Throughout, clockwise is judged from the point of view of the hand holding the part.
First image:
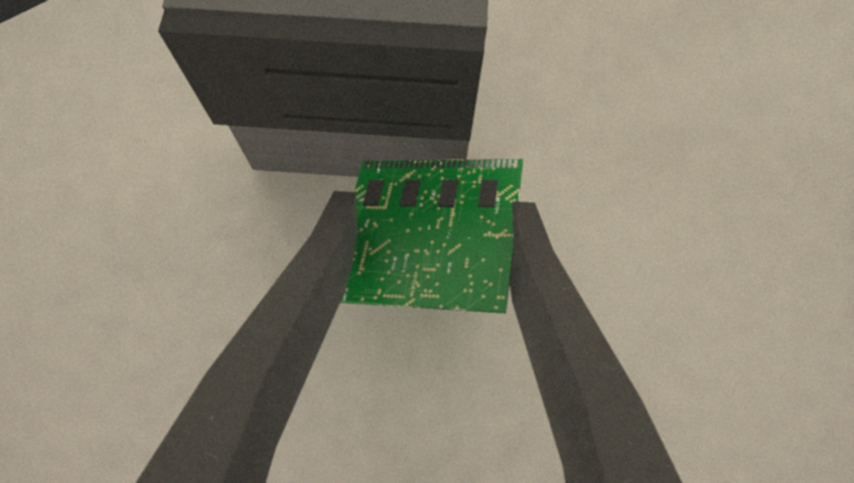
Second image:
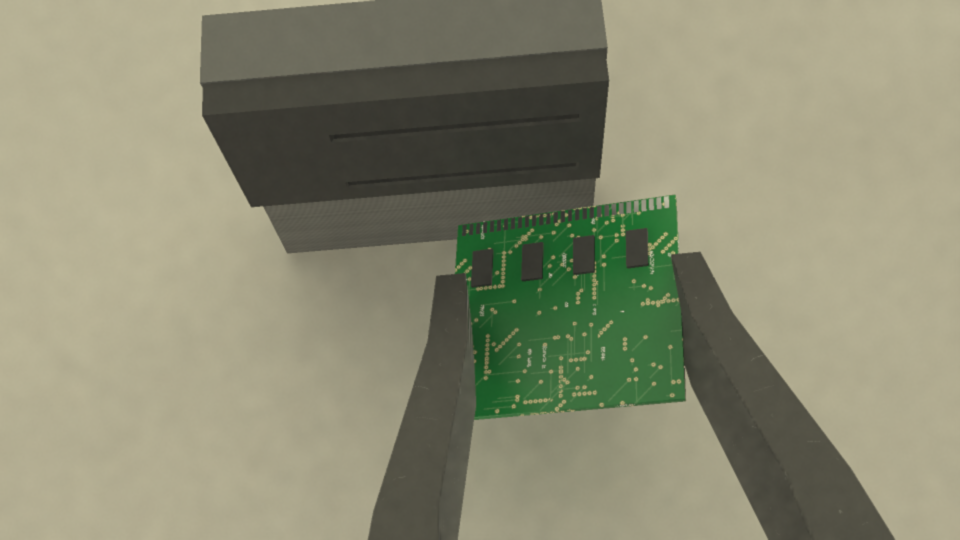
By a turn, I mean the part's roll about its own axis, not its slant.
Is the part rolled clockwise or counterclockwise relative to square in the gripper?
counterclockwise
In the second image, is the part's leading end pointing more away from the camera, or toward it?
away
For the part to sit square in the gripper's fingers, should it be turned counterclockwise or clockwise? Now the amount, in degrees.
clockwise, 15°
